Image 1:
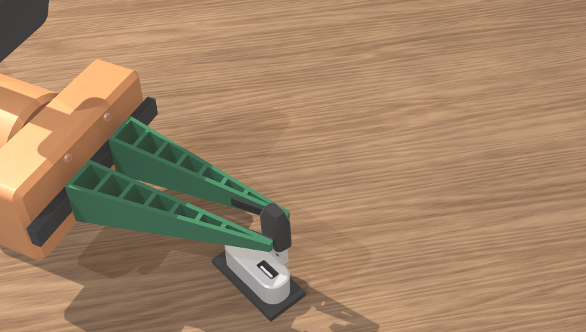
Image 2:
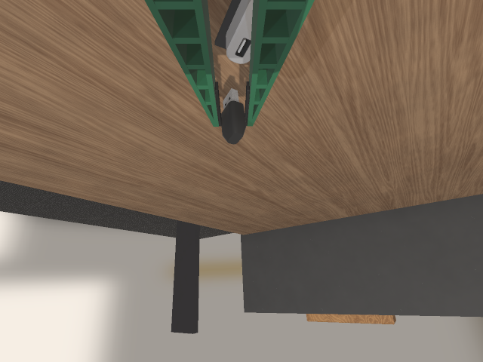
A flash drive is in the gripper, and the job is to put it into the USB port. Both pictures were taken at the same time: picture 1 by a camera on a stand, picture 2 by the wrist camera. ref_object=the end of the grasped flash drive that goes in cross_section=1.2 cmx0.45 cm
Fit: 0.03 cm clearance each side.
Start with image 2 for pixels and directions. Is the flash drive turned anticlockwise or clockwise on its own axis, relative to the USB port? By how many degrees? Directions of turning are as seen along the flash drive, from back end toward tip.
4 degrees clockwise
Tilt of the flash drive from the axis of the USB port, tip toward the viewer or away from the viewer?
away
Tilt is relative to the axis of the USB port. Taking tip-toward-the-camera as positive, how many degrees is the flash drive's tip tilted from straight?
-5 degrees
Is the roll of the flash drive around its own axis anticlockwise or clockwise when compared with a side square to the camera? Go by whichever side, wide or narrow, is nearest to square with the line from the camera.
clockwise
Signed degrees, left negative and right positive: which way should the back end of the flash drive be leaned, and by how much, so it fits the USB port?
-4°
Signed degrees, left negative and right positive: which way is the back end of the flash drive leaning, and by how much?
+4°
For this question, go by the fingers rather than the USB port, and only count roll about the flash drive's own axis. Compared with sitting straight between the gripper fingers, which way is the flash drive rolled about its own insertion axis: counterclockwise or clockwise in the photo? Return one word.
clockwise
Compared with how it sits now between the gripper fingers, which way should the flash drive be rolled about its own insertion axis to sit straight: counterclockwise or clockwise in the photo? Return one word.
counterclockwise
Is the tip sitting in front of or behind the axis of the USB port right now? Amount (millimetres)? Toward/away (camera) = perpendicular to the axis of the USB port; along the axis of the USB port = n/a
11.2 mm behind
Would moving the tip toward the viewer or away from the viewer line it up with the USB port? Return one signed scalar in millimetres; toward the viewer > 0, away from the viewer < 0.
11.2
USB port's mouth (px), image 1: [267, 269]
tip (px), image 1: [278, 257]
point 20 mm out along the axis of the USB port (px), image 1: [266, 247]
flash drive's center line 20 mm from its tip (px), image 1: [275, 229]
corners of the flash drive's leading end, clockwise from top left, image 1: [268, 253], [275, 249], [288, 262], [281, 266]
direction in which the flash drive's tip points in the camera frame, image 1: [0.05, 0.77, 0.63]
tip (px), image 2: [230, 95]
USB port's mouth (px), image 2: [243, 48]
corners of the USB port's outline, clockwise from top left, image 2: [243, 38], [251, 41], [242, 57], [235, 54]
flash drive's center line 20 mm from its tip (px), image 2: [232, 120]
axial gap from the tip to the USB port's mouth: 27.9 mm
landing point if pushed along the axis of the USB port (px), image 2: [228, 63]
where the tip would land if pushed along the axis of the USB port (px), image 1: [279, 289]
